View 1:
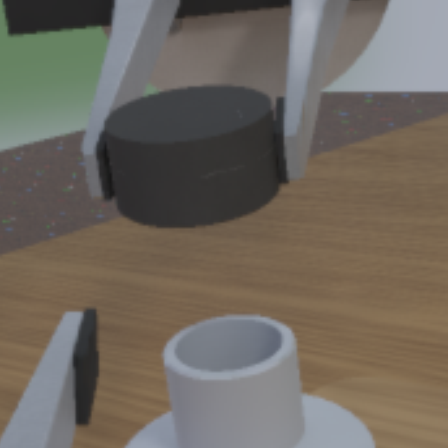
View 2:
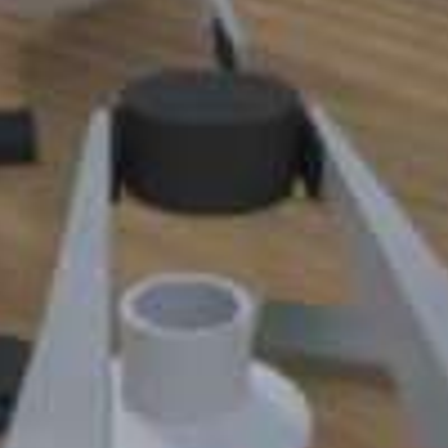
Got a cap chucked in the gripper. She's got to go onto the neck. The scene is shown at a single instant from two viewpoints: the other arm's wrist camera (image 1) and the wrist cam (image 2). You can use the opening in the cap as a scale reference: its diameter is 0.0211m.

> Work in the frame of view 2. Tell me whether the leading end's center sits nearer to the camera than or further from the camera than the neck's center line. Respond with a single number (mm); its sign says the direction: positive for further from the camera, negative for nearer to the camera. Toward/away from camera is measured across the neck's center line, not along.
-5.4
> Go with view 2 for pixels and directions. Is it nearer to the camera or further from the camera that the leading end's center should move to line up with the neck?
further
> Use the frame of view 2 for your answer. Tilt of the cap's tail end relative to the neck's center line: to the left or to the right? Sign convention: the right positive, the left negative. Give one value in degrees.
0
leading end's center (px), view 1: (198, 195)
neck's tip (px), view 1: (228, 344)
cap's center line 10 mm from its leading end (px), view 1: (190, 131)
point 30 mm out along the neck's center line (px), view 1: (203, 159)
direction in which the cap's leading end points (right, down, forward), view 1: [0.13, 0.90, 0.42]
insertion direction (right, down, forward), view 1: [0.13, 0.90, 0.42]
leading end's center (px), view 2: (208, 182)
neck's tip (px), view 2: (186, 303)
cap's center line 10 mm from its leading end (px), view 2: (210, 114)
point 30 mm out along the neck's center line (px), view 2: (190, 117)
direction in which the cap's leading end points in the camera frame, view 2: [0.02, 0.95, 0.30]
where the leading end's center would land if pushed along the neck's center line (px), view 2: (204, 321)
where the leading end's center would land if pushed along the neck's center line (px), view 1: (216, 328)
